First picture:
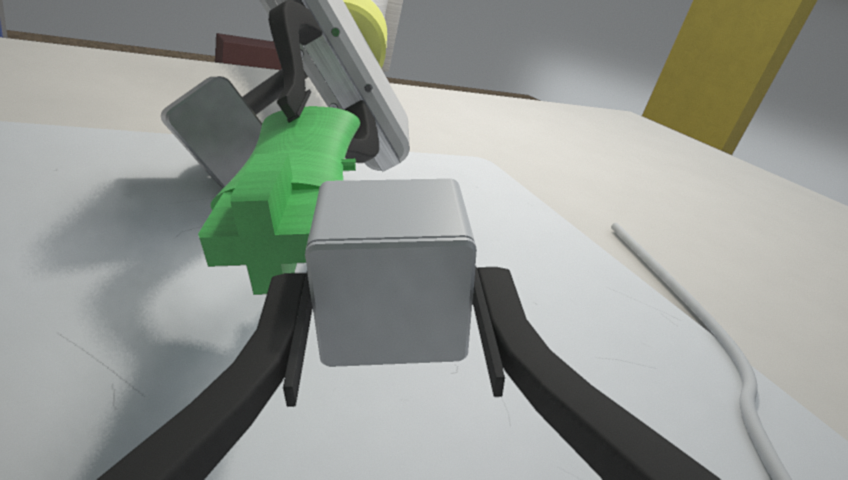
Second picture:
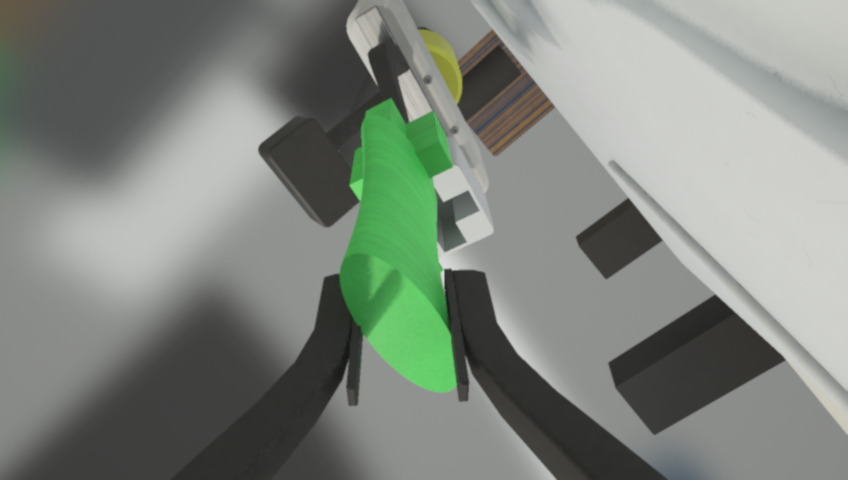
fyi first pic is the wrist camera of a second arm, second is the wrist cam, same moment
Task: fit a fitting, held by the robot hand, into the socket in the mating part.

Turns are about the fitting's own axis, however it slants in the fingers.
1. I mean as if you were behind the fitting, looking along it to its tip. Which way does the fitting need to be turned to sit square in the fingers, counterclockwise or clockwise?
Clockwise
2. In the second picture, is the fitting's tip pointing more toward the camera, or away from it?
Away
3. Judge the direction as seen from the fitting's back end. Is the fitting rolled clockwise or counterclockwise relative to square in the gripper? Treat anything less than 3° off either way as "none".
Counterclockwise
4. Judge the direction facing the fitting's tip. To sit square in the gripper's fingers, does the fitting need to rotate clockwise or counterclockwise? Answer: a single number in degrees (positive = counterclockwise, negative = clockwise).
26.8
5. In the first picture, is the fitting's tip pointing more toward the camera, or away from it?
Toward
